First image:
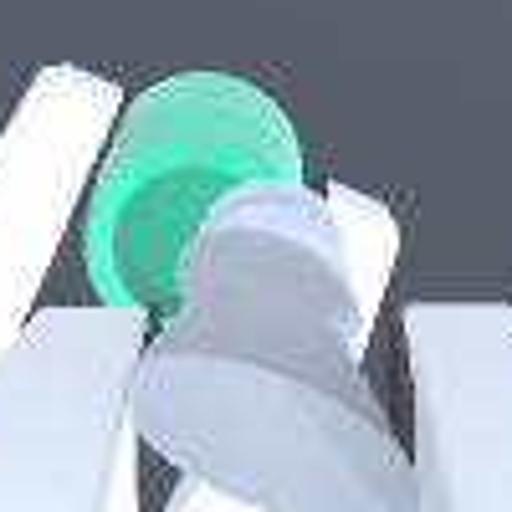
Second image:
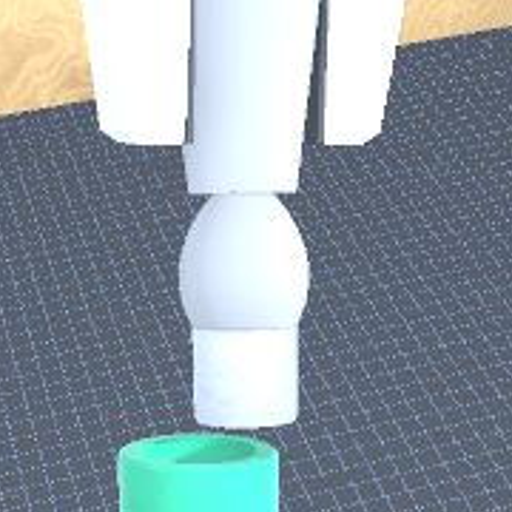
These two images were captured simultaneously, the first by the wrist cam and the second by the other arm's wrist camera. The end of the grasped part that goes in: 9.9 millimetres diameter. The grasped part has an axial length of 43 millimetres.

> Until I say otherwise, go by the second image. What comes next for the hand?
Swing the grasped part's rear end 3° closer to the camera, pivoting on its tip. Shift the grasped part 4.5 mm left and 2.7 mm closer to the camera. Then push it straight in.
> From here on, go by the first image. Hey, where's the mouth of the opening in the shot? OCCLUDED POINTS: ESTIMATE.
(194, 245)
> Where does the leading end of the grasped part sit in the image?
(270, 248)
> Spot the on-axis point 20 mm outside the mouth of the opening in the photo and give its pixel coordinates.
(183, 337)
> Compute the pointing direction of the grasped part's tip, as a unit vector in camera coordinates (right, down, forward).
[0.00, -0.20, 0.98]
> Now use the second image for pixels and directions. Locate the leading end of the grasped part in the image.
(246, 419)
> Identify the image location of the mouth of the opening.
(198, 449)
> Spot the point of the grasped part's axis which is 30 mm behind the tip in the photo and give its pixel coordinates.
(241, 93)
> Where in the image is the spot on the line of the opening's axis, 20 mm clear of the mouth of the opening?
(198, 233)
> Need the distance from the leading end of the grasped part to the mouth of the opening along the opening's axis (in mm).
2.3 mm
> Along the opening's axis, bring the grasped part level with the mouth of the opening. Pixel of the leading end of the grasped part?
(245, 443)
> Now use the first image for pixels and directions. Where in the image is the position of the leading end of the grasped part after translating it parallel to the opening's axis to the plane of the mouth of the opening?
(270, 239)
